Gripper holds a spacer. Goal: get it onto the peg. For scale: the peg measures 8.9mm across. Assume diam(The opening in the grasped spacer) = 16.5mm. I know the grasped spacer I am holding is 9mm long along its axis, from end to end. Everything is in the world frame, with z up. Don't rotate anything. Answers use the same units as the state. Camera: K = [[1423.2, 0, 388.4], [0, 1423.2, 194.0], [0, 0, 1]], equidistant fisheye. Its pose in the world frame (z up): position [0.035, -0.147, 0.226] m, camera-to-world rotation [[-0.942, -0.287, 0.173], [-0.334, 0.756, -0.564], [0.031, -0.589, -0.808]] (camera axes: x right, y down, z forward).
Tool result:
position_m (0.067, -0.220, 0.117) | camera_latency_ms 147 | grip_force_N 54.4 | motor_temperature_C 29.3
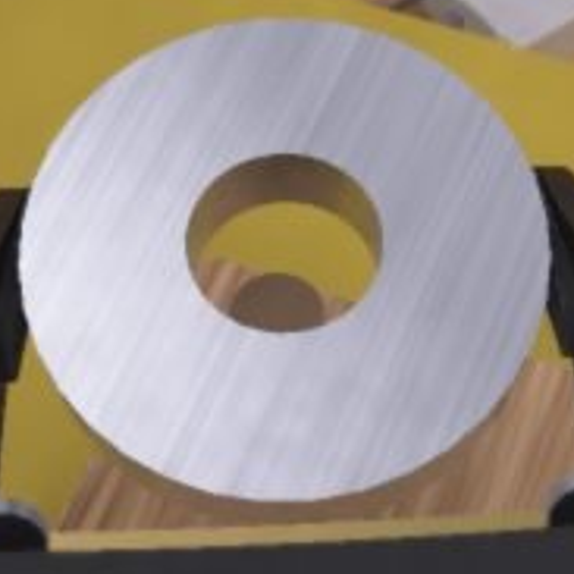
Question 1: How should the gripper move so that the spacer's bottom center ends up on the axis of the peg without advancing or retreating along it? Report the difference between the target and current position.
(0.001, 0.001, 0.000)
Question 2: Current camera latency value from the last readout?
147 ms
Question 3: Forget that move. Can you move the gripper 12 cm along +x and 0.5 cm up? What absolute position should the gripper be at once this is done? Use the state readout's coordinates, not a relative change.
(0.187, -0.220, 0.122)
